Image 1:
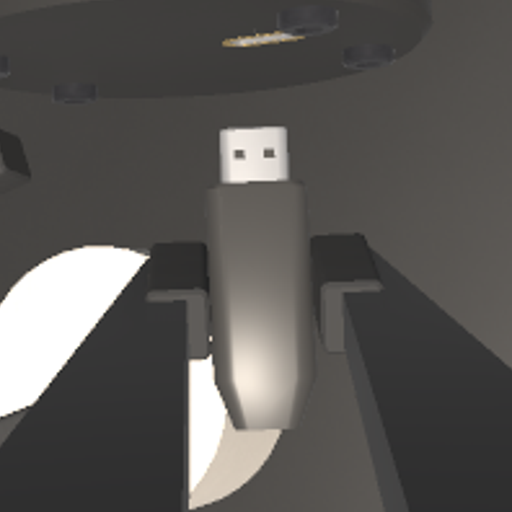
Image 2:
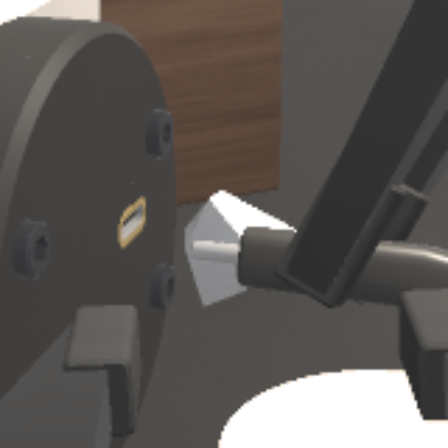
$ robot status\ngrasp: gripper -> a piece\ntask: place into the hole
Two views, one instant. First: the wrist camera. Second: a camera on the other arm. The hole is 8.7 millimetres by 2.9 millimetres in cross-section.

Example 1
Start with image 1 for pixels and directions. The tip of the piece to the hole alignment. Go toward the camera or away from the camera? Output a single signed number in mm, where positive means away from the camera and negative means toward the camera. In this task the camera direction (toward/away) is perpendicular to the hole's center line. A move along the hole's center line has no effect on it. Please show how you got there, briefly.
Image 1: leading end at (252, 128), hole at (263, 39)
Image 2: leading end at (199, 249), hole at (132, 221)
Let g be the gap along the axis, d the offset away from image 1's camera, and s the offset to the right in image 1
s ≈ -1.9 mm
In image 1 it looks 11.0 mm out along the axis: 0.98 g + 0.22 d = 11.0
In image 2 it looks 2.7 mm across the axis (down is positive): 1.0 d - 0.05 s = 2.7
Solving: g = 10.6 mm, d = 2.6 mm
=> -2.6
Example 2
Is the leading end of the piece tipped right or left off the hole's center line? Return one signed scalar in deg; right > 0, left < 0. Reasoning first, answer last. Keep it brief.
Leading end at (252, 128)
30 mm back along its center line: (264, 372)
If it were straight, that would be at (264, 372)
The difference has a component of 0.0 px left
At about 8.26 px/mm, that's 0.0 / 8.26 = 0.0 mm
Its back end leans asin(0.0 / 30) = 0° that way
=> 0
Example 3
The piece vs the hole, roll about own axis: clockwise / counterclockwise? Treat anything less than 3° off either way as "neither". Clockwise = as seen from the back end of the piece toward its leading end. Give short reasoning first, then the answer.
Across its leading end, its midline runs from (219, 130) to (285, 127)
Matched to the hole, that would run from (222, 131) to (283, 125)
So it's rolled about 23° clockwise
=> clockwise
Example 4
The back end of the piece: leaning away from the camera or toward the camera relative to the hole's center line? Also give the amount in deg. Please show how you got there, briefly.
If it were straight, the piece would be seen about 81° from end-on
It's seen about 81° from end-on
Its back end leans 81 - 81 = 0°
=> 0°
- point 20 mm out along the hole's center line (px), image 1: (271, 200)
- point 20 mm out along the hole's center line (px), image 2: (272, 238)
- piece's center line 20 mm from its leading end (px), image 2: (346, 267)
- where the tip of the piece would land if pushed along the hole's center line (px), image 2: (125, 240)
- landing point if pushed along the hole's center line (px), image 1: (248, 44)
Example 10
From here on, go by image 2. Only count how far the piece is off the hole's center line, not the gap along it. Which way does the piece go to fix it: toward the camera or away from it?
Away from the camera, 1.7 mm.
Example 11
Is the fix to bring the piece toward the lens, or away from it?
Away from the lens, 1.7 mm.
